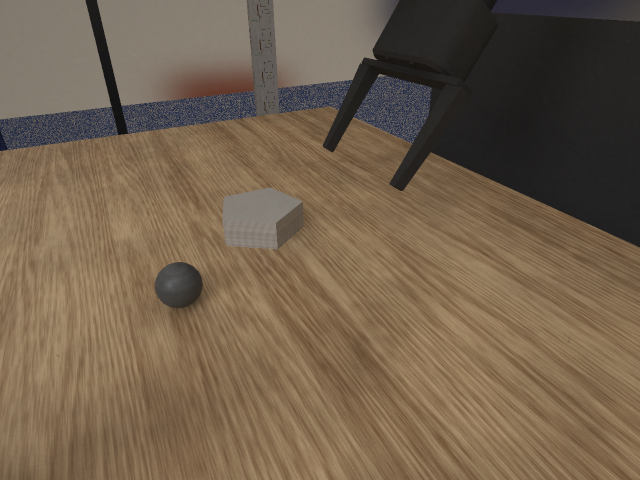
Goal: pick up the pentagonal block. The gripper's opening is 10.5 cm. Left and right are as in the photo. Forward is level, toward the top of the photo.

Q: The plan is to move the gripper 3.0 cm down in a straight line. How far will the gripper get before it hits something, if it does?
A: All the way
